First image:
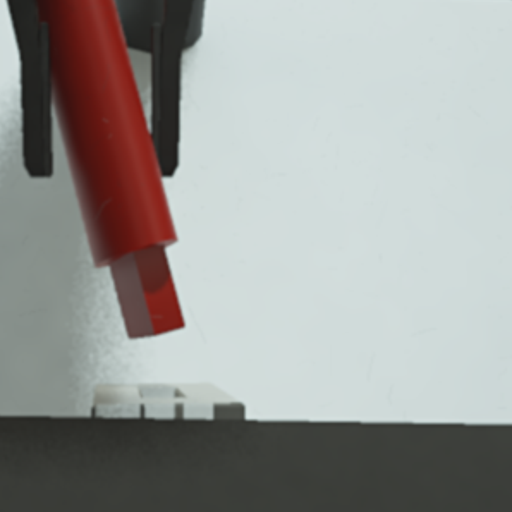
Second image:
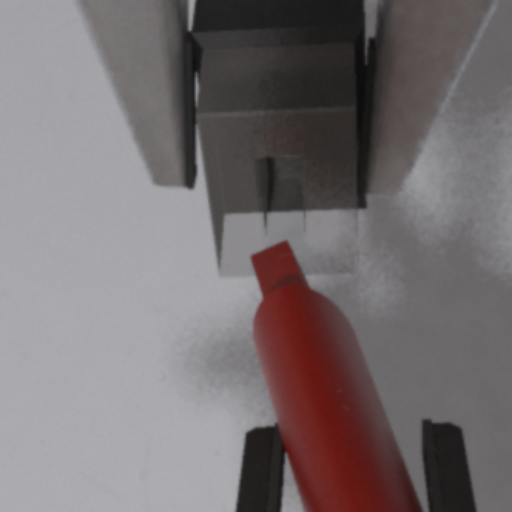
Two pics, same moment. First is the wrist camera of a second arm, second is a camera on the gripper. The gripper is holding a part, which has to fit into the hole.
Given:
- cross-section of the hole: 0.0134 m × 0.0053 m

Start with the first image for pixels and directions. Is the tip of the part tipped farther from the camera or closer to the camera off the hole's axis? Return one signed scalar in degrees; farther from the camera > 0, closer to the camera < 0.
1
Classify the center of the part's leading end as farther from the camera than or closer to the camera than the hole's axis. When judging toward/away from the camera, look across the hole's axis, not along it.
Farther
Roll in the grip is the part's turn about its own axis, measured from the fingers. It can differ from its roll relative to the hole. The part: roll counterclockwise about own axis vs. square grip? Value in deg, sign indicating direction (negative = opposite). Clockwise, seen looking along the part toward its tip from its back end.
16
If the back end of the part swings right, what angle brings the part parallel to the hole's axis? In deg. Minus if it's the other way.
14
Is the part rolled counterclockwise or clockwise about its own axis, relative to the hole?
Counterclockwise
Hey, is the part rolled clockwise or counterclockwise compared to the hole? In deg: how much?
Counterclockwise, 16°
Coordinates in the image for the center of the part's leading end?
(155, 334)
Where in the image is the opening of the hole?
(160, 392)
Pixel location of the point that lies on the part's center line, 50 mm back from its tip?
(75, 29)
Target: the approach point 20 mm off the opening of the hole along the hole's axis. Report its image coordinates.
(158, 253)
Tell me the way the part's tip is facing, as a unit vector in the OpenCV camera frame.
[0.26, 0.96, -0.07]
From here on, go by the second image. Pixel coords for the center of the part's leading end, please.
(285, 279)
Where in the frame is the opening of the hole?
(282, 200)
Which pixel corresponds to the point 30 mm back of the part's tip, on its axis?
(346, 458)
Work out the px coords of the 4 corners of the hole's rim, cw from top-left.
(257, 159), (300, 158), (305, 239), (265, 240)
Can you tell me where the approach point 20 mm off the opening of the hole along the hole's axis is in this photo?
(278, 312)
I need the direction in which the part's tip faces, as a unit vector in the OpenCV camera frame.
[-0.21, -0.74, 0.64]
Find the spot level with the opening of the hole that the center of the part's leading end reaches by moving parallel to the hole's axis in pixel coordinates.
(286, 237)
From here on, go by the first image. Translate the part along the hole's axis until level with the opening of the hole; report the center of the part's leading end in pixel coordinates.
(156, 387)
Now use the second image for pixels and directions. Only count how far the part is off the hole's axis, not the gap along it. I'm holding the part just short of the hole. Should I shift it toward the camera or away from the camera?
I should shift it toward the camera.
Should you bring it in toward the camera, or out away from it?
In toward the camera
